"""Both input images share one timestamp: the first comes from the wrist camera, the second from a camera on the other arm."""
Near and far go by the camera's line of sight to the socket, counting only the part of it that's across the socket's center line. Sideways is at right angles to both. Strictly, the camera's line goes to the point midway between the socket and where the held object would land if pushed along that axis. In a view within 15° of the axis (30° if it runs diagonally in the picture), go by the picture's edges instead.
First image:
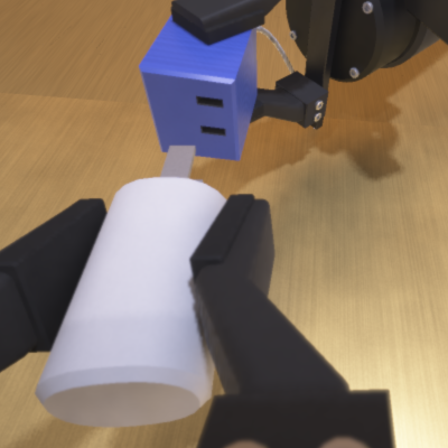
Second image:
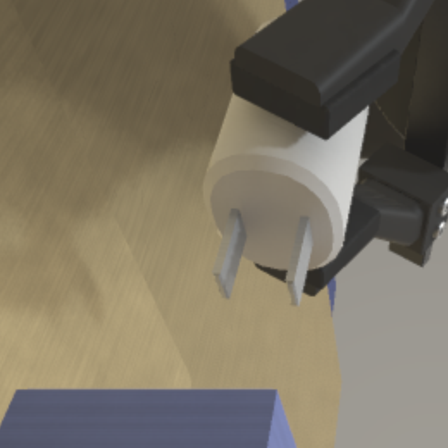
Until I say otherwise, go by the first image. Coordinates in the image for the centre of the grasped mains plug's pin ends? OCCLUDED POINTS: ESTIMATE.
(187, 164)
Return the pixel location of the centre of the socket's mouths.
(211, 117)
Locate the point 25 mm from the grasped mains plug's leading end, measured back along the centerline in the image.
(169, 239)
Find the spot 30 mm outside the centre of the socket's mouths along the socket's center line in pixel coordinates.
(186, 186)
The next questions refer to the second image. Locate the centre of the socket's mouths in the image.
(187, 418)
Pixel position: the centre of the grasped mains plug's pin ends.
(256, 291)
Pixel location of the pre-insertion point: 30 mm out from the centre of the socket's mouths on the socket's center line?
(222, 285)
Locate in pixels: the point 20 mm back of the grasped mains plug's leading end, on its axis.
(277, 209)
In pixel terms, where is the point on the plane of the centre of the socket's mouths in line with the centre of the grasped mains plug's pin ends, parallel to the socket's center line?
(229, 416)
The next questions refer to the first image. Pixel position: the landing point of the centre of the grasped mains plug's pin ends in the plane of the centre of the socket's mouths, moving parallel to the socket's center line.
(211, 101)
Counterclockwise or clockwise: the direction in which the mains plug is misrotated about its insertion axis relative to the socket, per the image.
counterclockwise
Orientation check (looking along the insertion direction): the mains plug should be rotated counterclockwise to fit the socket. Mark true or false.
False
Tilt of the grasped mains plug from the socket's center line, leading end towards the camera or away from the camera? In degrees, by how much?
away, 7°
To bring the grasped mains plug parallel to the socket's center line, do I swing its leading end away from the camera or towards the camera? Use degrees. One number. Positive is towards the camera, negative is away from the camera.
7
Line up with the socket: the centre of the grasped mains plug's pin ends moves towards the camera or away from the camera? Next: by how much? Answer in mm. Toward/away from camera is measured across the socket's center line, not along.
away, 6.5 mm
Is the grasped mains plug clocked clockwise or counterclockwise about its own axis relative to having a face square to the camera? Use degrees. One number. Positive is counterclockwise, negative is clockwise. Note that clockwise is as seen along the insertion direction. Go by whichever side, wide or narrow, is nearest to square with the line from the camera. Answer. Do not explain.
19
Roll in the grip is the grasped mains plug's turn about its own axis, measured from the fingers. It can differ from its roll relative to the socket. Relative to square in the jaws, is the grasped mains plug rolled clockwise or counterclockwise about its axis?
clockwise
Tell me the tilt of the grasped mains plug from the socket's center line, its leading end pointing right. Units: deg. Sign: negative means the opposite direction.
-4
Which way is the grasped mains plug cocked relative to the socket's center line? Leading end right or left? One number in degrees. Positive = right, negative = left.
-4
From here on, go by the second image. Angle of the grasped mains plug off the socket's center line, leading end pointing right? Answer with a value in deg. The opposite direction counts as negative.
-2
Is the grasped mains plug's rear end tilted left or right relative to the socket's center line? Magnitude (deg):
right, 2°
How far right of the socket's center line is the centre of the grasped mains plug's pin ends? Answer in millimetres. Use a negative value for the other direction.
5.8
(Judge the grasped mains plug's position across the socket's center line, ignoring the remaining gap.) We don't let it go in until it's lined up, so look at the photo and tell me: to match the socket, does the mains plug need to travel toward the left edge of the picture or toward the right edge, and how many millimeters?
Toward the left edge, 5.8 mm
